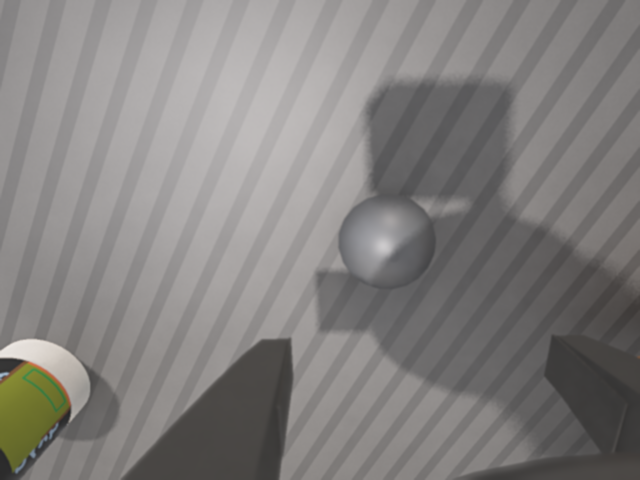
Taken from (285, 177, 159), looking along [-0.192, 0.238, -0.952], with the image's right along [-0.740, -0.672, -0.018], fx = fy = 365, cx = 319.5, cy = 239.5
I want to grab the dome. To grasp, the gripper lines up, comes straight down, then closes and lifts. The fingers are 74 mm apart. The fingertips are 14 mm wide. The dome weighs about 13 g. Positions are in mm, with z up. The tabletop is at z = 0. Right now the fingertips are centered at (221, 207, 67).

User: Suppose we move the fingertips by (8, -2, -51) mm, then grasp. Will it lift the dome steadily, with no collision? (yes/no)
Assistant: no
